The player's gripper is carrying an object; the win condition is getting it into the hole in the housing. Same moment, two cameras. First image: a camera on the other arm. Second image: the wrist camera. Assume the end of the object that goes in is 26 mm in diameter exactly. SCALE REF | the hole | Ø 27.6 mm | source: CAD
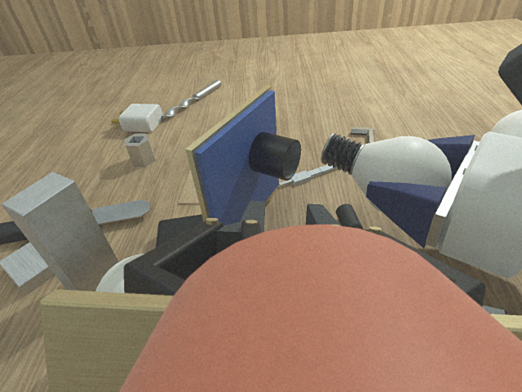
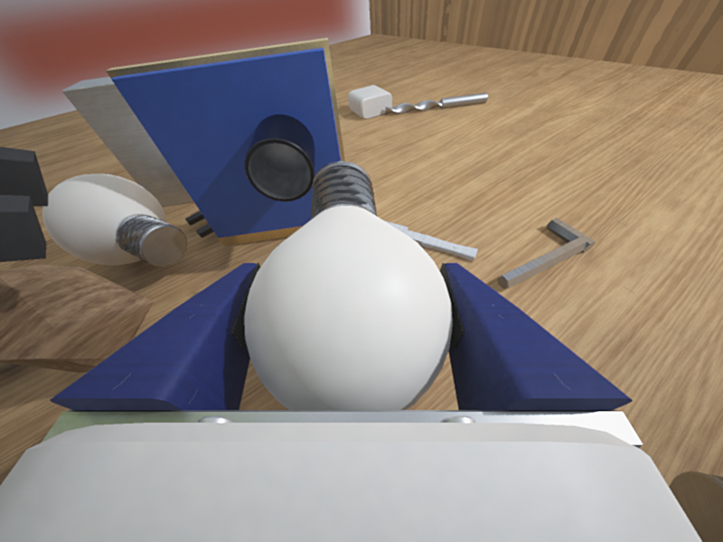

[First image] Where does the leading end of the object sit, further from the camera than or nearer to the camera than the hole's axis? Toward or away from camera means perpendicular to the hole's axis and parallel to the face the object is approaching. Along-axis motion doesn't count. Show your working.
The first image: leading end at (327, 147), hole at (292, 160)
The second image: leading end at (342, 186), hole at (280, 173)
Let g be the gap along the axis, d the offset away from the first image's camera, and s the offset downward in the first image
s ≈ -15.8 mm
In the first image it looks 23.8 mm out along the axis: 0.93 g + 0.37 d + 0.01 s = 23.8
In the second image it looks 25.5 mm across the axis (right is positive): 0.98 d - 0.18 s = 25.5
Solving: g = 16.6 mm, d = 23.1 mm
Answer: further

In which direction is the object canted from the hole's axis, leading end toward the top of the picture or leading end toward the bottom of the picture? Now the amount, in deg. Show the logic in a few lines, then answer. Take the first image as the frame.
Leading end at (327, 147)
50 mm back along its center line: (390, 172)
If it were straight, that would be at (393, 163)
The difference has a component of 9.3 px toward the bottom of the picture
At about 1.42 px/mm, that's 9.3 / 1.42 = 6.5 mm
Its tail end leans asin(6.5 / 50) = 7° that way, so its leading end points toward the top of the picture
Answer: 7° up

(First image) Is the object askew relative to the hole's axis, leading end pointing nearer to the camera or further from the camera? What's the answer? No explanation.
nearer

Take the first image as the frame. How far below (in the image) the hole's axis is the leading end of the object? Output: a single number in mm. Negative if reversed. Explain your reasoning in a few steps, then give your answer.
Leading end at (327, 147), hole at (292, 160)
Gap along the axis ≈ 16.7 mm
Pushed straight in, it lands at (308, 143)
Its miss has a component of 20.8 px toward the top of the picture
Scale that way ≈ 1.32 px/mm
Offset = 20.8 / 1.32 = 15.8 mm
Answer: -15.8
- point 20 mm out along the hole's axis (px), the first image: (317, 167)
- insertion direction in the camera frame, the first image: [-0.86, -0.29, 0.42]
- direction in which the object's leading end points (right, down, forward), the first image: [-0.84, -0.41, 0.36]
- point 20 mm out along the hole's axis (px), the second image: (276, 197)
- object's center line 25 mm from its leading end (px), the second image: (345, 230)
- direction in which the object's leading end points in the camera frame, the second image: [-0.08, -0.83, 0.55]
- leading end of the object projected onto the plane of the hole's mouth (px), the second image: (340, 167)

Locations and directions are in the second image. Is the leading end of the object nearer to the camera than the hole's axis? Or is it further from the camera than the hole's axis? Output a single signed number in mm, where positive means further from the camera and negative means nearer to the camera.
-6.1

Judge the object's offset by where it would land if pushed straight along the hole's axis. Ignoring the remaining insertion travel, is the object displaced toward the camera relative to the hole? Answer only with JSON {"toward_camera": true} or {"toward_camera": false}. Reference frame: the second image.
{"toward_camera": true}
